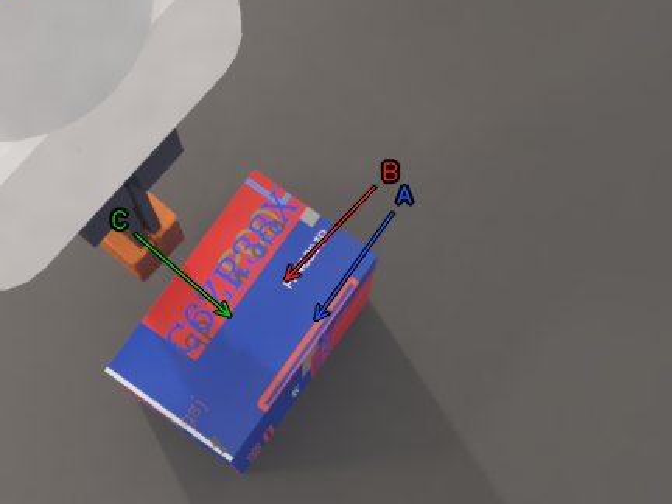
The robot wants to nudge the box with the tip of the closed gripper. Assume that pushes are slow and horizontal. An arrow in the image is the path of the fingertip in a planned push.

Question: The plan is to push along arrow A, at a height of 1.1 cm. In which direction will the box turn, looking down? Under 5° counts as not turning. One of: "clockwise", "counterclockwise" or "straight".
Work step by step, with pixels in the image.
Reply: The push goes from (392, 213) to (316, 319).
In the image, it goes mostly down.
The center of mass is at (248, 331). Projected to the push's height, it's at (251, 342).
The push's line passes right of the center of mass.
Pushing down, right of the center of mass, turns it clockwise.
Answer: clockwise
